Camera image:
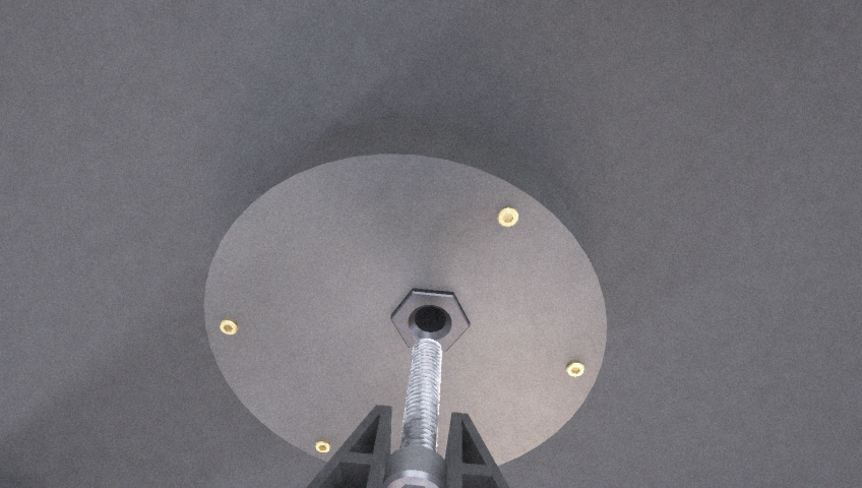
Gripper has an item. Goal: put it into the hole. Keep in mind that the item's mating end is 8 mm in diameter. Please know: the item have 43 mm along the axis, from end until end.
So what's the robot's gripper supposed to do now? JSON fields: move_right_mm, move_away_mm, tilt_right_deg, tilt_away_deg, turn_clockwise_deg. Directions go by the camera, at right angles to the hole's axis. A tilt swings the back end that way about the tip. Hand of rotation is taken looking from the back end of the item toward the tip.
{"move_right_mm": 0.0, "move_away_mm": 0.4, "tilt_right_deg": 0, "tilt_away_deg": 0, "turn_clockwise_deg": 0}
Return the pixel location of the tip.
[427, 349]
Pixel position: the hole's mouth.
[429, 323]
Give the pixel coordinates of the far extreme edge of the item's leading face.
[426, 360]
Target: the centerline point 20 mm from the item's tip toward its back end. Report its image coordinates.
[422, 405]
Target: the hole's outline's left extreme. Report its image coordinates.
[413, 321]
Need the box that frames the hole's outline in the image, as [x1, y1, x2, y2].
[413, 309, 446, 335]
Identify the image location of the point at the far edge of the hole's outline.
[428, 335]
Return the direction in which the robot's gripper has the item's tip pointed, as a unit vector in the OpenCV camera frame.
[0.05, -0.47, 0.88]
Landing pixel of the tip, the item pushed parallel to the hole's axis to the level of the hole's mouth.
[430, 321]
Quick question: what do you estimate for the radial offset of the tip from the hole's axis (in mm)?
0.4
